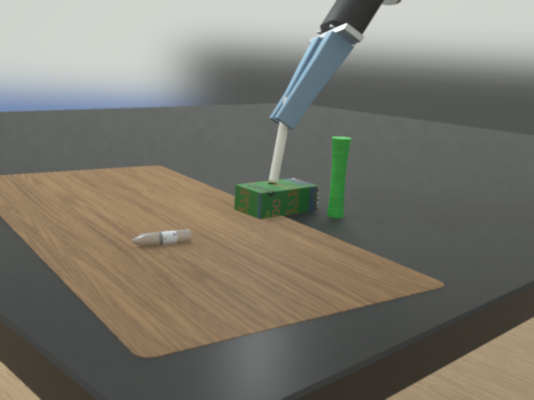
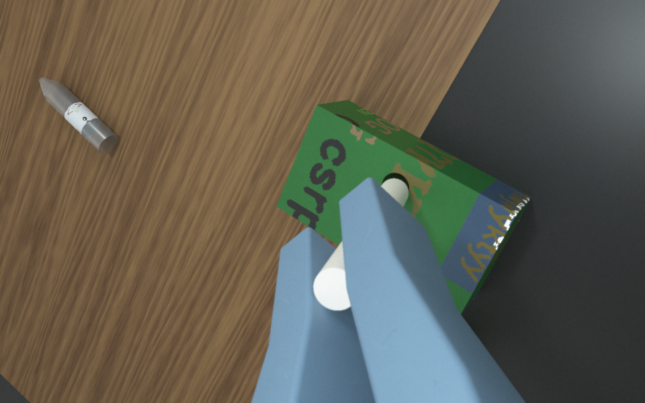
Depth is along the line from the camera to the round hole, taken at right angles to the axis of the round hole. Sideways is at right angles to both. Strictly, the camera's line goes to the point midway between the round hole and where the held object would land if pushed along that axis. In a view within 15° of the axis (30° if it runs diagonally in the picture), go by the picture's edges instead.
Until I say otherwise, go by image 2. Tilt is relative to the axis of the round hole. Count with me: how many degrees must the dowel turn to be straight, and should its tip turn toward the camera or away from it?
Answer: 10 degrees, toward the camera.
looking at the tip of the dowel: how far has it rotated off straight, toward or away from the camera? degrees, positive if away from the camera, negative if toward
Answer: +10°
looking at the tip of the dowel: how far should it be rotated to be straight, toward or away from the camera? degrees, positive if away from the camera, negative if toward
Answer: -10°
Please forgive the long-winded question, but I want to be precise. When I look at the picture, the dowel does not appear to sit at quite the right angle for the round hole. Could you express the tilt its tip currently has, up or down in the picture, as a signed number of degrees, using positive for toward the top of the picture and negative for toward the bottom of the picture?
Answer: +8°
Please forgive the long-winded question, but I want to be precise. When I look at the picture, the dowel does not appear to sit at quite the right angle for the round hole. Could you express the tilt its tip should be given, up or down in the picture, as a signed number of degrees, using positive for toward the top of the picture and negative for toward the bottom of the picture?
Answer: -8°
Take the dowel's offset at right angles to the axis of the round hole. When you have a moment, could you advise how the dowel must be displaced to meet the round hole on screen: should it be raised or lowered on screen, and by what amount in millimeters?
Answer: Raised, 1.3 mm
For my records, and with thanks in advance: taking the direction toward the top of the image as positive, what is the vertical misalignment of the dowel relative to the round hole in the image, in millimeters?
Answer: -1.3 mm
